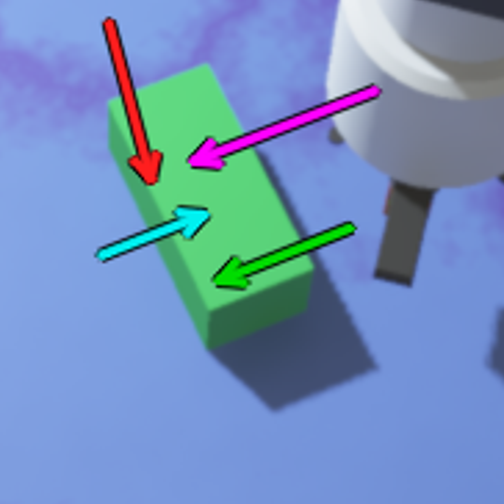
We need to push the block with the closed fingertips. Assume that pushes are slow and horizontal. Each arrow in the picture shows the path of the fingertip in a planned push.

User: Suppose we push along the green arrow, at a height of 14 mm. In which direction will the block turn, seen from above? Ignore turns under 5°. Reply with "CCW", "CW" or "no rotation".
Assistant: CW
